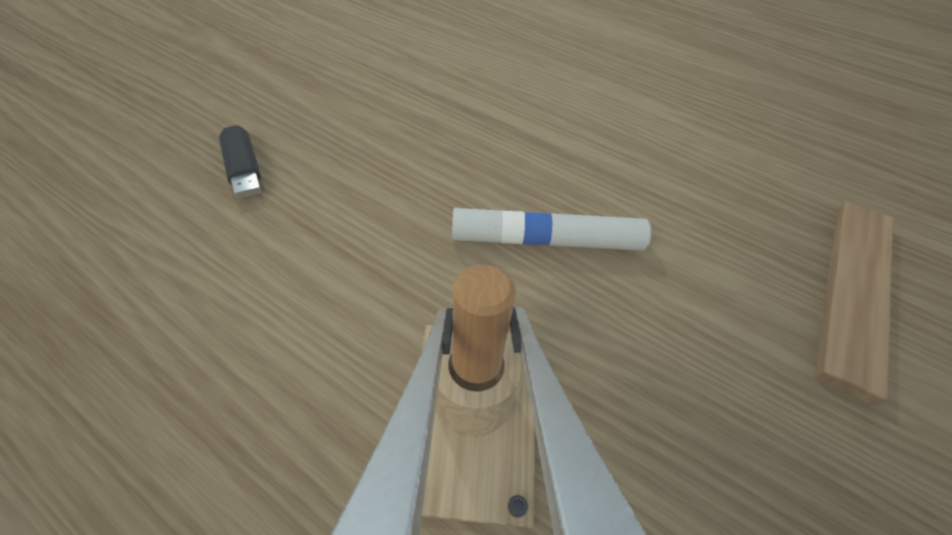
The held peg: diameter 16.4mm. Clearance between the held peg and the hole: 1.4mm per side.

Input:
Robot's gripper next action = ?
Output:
It's lined up and straight, so guide it straight in.
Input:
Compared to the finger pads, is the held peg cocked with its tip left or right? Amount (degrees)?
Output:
Left, 4°
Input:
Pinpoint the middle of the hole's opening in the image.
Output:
x=476, y=364
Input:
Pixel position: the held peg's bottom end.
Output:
x=476, y=362
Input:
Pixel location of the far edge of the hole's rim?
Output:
x=479, y=339
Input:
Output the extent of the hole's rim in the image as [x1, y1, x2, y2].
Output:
[448, 339, 504, 391]
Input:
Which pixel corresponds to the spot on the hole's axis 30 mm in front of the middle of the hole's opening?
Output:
x=481, y=317
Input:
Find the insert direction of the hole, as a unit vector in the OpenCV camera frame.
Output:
[-0.04, 0.61, 0.79]
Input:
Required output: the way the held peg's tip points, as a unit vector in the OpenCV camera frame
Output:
[-0.05, 0.61, 0.79]
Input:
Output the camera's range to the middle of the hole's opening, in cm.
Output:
16.3 cm
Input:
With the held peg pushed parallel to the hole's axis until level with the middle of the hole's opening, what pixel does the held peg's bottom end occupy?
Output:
x=476, y=364
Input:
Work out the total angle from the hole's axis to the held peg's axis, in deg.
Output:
0°
